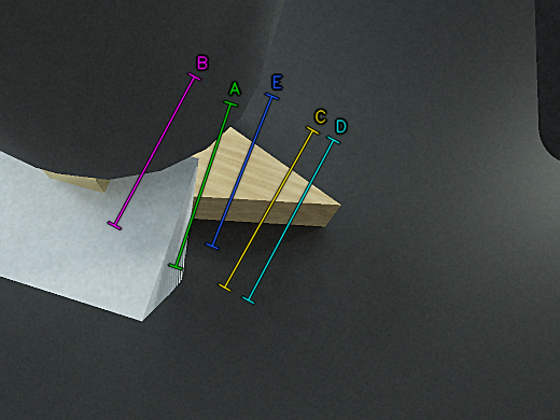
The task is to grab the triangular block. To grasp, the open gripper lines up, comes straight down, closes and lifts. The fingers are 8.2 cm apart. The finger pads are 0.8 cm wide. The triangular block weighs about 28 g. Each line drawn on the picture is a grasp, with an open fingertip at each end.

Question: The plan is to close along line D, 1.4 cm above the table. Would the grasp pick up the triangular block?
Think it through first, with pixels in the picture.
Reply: Open fingertips: [248, 300] and [333, 139]
Way in: clear.
The fingers overlap it by 1.4 cm from their tips.
Width at the pads: 1.1 cm
Once gripped, the pads press on it about 20° from head-on.
Weight: about 28 g
Center of mass: [227, 178], 3.3 cm horizontally from the middle of where it's gripped
The pads can hold that.
Answer: Yes.
